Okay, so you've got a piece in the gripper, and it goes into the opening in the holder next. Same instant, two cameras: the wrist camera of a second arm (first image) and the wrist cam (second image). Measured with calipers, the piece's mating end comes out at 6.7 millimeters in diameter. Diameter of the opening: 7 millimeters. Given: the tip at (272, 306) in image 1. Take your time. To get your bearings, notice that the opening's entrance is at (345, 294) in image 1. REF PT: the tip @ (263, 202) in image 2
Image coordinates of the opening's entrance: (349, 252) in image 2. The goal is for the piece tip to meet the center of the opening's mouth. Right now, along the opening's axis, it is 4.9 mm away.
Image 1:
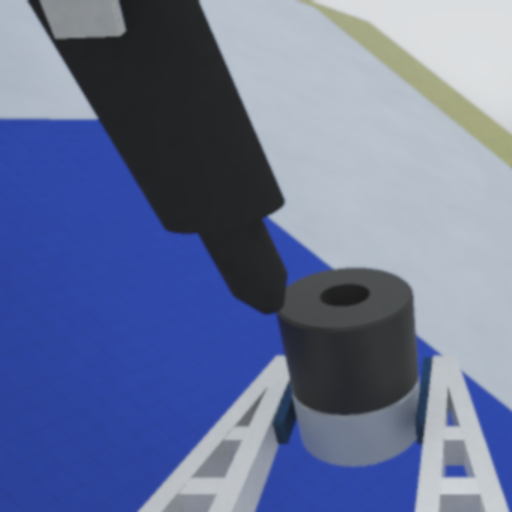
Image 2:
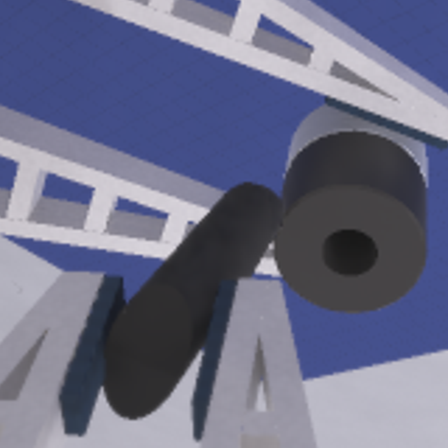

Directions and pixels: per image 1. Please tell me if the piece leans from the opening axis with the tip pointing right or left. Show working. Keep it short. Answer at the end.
Tip at (272, 306)
30 mm back along its center line: (136, 43)
If it were straight, that would be at (214, 23)
The difference has a component of 76.8 px left
At about 11.9 px/mm, that's 76.8 / 11.9 = 6.5 mm
Its tail end leans asin(6.5 / 30) = 13° that way, so its tip points right
Final answer: Right
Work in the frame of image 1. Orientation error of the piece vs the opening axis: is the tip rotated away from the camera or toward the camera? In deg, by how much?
Away, 8 degrees
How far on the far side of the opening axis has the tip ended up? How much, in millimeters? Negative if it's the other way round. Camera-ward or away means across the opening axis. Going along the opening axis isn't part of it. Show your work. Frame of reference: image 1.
Image 1: tip at (272, 306), opening at (345, 294)
Image 2: tip at (263, 202), opening at (349, 252)
Let g be the gap along the axis, d the offset away from image 1's camera, and s the offset to the right in image 1
s ≈ -9.2 mm
In image 1 it looks -0.5 mm out along the axis: 0.89 g + 0.45 d + 0.03 s = -0.5
In image 2 it looks -10.4 mm across the axis (right is positive): 1.0 d + 0.01 s = -10.4
Solving: g = 5.0 mm, d = -10.3 mm
Final answer: -10.3
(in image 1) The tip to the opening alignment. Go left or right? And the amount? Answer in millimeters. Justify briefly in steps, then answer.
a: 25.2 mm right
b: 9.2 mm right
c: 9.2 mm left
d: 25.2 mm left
Tip at (272, 306), opening at (345, 294)
Gap along the axis ≈ 4.9 mm
Pushed straight in, it lands at (279, 341)
Its miss has a component of 72.1 px left
Scale that way ≈ 7.82 px/mm
Offset = 72.1 / 7.82 = 9.2 mm
Final answer: b
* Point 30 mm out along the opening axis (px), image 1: (314, 60)
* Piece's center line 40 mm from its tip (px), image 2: (150, 347)
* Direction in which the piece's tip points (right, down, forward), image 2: [0.14, -0.39, 0.91]
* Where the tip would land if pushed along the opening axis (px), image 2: (267, 180)
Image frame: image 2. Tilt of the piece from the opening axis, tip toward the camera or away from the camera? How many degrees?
Away, 12 degrees
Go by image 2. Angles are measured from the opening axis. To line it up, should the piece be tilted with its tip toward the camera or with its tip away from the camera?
Tilt it 12° with its tip toward the camera.
